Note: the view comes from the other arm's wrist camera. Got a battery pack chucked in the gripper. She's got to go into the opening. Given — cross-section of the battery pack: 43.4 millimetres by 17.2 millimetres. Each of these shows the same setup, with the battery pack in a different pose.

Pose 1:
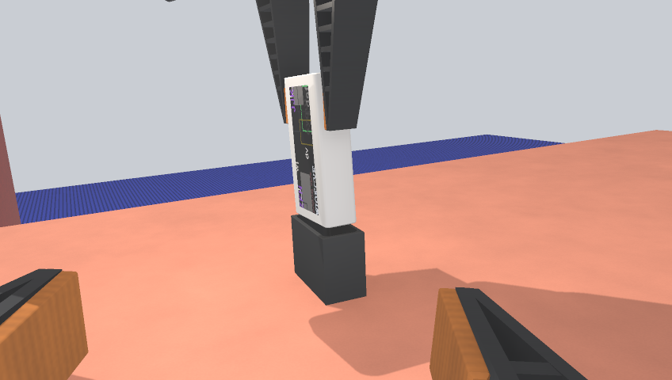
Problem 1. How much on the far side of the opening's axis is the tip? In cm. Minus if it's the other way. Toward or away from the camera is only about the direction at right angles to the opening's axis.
0.0
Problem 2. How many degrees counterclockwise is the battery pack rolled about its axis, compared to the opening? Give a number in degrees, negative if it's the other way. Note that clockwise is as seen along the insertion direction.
2
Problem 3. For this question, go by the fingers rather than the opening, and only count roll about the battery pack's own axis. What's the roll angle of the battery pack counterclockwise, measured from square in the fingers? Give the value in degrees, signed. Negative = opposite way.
-3
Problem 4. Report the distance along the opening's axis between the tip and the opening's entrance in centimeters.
0.3 cm

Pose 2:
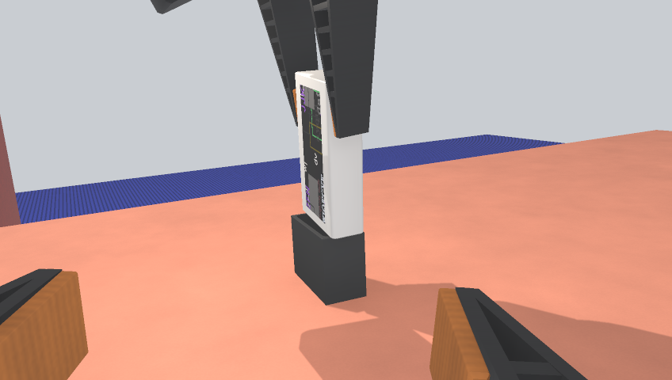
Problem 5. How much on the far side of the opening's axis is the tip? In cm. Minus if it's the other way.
-0.6
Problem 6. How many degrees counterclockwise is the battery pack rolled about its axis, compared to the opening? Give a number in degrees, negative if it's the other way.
0
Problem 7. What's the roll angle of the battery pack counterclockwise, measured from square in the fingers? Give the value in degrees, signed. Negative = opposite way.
0
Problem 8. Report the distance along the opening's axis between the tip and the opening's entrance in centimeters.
0.3 cm

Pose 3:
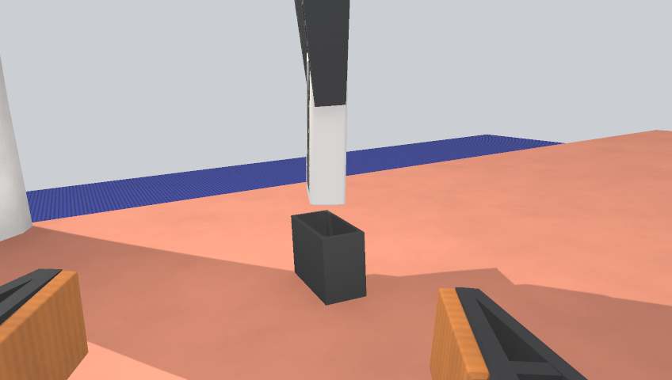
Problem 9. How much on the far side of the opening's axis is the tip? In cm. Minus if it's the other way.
0.0
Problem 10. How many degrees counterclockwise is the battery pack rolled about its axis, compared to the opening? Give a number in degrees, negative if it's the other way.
-17
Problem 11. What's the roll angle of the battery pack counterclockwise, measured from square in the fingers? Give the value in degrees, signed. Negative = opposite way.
0
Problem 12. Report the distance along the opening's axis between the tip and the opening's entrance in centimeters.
1.4 cm

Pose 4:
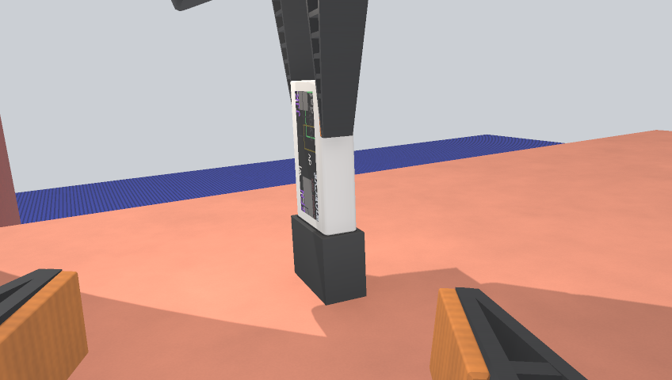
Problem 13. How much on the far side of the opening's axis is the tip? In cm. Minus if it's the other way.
0.0
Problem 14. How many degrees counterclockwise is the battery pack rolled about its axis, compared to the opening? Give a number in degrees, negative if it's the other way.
0
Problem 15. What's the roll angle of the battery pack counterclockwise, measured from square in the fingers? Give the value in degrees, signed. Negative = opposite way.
6
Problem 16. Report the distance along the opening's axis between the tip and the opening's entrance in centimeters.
0.0 cm

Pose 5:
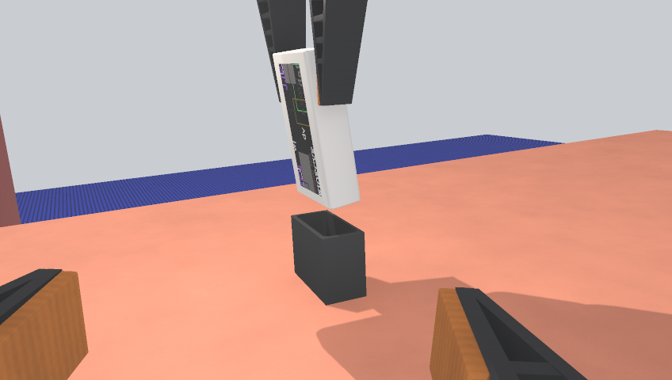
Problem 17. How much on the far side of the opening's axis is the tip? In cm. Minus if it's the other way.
-0.3
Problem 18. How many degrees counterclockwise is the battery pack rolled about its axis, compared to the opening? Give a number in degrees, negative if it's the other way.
3
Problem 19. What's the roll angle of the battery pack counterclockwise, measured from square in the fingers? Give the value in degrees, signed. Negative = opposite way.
0
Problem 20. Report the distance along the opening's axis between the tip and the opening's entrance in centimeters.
1.5 cm

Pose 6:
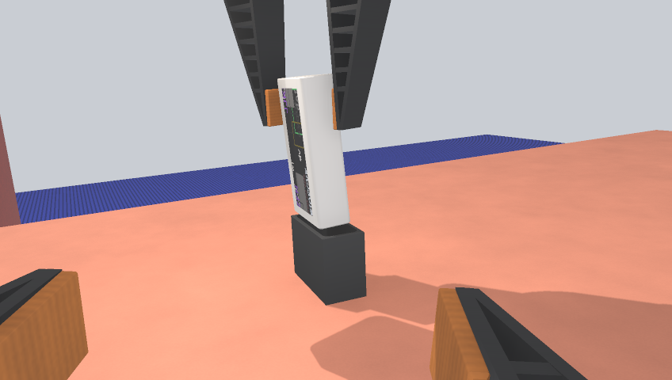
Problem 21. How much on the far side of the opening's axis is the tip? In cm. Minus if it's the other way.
0.4
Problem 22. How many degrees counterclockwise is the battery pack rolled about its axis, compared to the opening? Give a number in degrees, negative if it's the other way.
-1
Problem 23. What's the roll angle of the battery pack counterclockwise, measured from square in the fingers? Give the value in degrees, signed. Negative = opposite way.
-27
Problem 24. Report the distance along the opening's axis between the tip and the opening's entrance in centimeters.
0.3 cm

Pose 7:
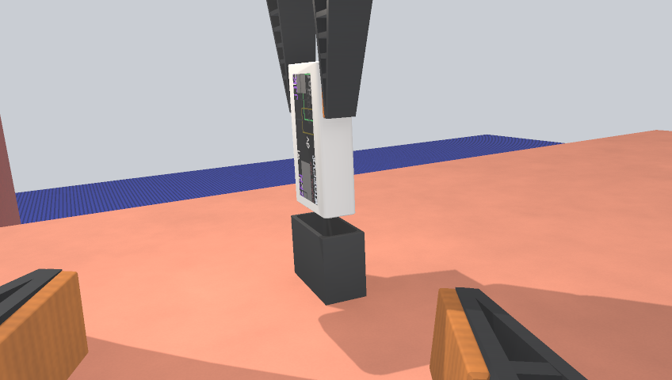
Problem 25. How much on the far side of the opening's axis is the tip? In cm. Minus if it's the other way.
0.0
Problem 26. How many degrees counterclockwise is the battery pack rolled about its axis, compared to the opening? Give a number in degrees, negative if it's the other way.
0
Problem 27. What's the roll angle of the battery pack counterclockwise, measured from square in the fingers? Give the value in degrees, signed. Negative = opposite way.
0
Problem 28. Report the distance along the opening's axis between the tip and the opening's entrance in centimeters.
0.9 cm

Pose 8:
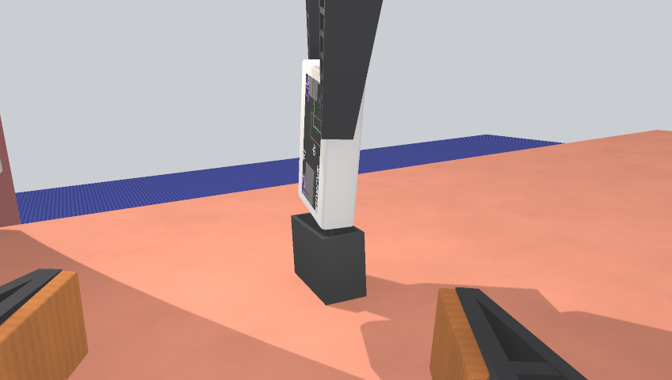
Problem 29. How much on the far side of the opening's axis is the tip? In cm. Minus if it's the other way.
0.0
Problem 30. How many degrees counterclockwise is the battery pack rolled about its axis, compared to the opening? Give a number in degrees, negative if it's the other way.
-3
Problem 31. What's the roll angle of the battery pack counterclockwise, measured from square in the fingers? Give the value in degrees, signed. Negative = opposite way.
12
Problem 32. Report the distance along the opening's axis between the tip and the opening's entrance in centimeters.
0.7 cm
